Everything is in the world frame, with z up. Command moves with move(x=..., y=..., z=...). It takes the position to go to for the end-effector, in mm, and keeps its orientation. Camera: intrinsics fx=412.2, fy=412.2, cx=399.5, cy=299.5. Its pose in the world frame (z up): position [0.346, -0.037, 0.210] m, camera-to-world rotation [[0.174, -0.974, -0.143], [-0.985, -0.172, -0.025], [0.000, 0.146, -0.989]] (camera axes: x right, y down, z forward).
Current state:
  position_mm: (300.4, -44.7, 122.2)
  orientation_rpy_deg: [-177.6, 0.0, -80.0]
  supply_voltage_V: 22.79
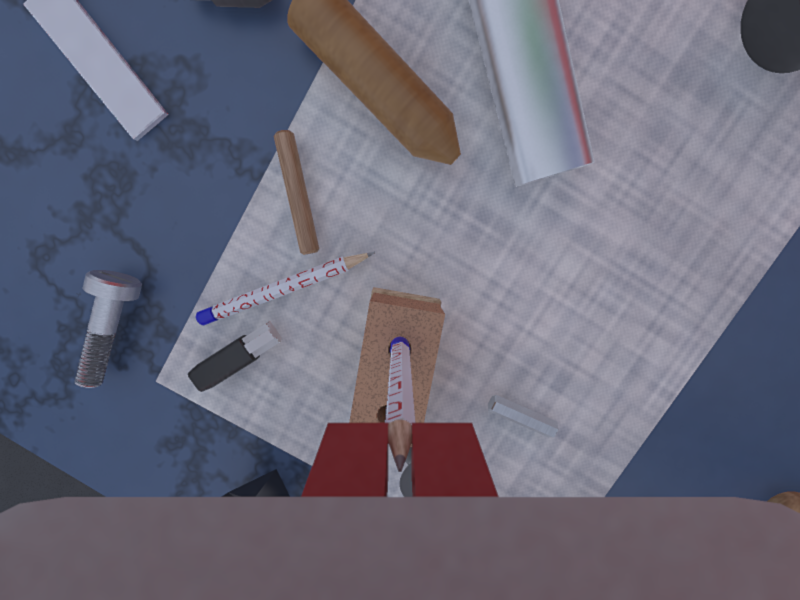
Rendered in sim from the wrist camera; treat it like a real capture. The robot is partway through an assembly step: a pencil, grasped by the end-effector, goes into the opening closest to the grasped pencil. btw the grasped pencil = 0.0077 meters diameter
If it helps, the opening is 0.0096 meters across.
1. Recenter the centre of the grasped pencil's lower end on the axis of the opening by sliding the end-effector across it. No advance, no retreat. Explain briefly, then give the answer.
Now at (300.4, -44.7, 122.2)
Move by (-2.1, -0.4, 0.0)
x: 300.4 - 2.1 = 298.3
y: -44.7 - 0.4 = -45.1
z: 122.2 + 0.0 = 122.2
Final answer: move(x=298.3, y=-45.1, z=122.2)
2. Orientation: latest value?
[-177.6, 0.0, -80.0]
